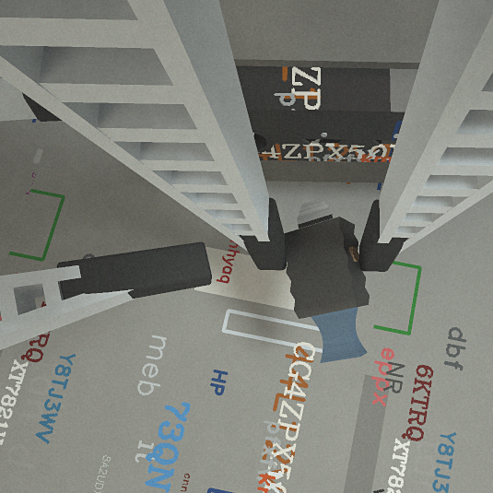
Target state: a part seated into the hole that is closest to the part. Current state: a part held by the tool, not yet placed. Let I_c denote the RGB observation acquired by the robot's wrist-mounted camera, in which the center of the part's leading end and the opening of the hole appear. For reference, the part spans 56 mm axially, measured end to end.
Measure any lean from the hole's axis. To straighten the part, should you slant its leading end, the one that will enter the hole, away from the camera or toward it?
away
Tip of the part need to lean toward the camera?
No
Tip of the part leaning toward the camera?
Yes
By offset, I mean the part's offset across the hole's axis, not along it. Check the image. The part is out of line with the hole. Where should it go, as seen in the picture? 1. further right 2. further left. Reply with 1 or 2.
1
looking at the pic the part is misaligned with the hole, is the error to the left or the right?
to the left
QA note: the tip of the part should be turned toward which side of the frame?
Right
